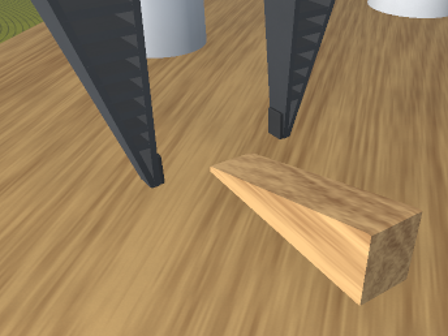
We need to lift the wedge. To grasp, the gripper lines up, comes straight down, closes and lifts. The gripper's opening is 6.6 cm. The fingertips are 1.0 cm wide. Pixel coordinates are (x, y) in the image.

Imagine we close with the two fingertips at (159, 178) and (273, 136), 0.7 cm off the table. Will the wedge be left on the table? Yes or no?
Yes
